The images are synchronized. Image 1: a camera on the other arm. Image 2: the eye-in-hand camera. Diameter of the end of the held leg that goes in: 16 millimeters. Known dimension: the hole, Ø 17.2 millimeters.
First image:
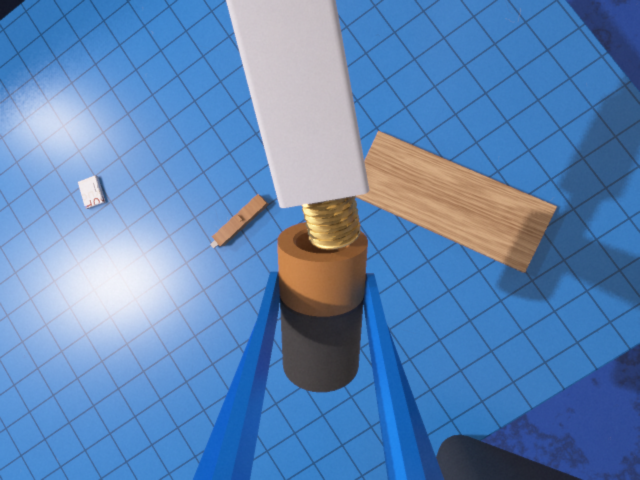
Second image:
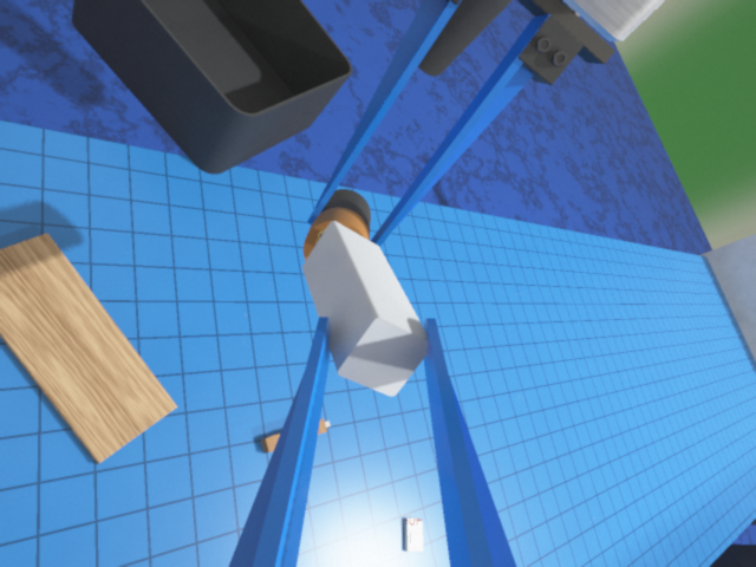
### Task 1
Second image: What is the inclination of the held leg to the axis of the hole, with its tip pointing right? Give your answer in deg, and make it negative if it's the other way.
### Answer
-14
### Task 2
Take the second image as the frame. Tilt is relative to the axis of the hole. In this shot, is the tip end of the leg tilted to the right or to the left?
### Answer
It's tilted to the left.
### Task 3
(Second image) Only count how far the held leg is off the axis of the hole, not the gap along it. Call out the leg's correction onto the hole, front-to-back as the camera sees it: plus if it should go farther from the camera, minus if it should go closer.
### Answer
+6.4 mm
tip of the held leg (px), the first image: (335, 234)
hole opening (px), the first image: (322, 239)
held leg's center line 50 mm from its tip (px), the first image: (297, 58)
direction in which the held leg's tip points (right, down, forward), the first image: [0.20, 0.80, 0.56]
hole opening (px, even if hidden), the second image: (335, 252)
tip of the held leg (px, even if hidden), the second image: (334, 241)
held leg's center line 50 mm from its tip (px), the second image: (357, 295)
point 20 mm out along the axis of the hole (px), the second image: (331, 271)
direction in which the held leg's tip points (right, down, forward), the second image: [-0.24, -0.44, 0.87]
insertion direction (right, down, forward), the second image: [0.01, -0.45, 0.89]
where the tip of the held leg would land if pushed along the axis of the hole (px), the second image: (334, 238)
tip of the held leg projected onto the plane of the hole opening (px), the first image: (335, 247)
